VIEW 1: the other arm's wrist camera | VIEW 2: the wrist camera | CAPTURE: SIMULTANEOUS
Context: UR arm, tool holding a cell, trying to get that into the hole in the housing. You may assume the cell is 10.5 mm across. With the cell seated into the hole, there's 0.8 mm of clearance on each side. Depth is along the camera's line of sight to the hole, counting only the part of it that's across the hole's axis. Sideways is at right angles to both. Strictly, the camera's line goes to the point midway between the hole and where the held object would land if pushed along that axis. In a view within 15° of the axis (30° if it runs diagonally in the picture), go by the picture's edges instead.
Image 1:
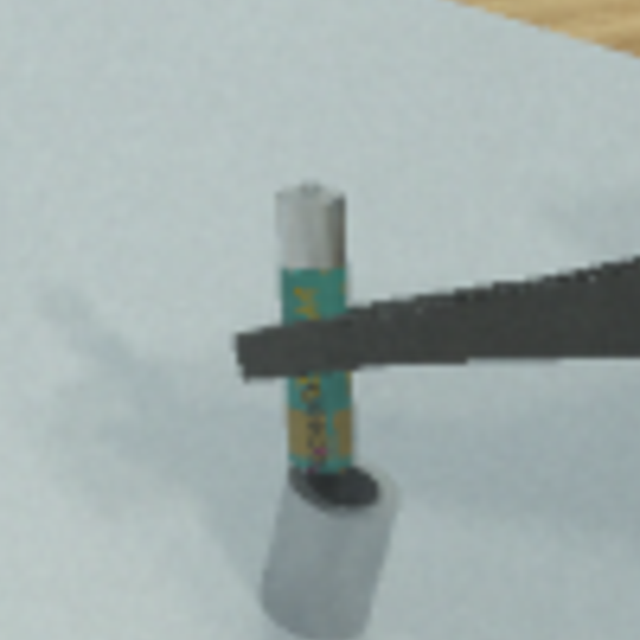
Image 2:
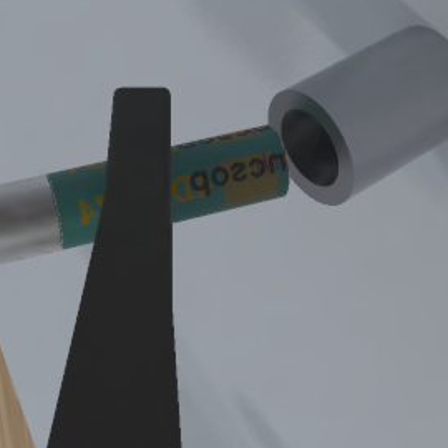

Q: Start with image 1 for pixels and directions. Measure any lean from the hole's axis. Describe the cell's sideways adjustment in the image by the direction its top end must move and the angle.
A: Right, 15°

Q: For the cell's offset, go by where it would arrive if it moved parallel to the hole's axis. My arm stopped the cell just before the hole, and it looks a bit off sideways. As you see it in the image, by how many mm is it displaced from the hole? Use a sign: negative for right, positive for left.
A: +4.0 mm

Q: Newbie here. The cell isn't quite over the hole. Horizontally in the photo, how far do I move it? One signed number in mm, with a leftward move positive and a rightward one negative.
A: -4.0 mm

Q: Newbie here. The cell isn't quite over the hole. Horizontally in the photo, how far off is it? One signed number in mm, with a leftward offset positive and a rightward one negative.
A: +4.0 mm

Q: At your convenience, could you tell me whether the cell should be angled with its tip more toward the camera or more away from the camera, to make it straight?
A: Away
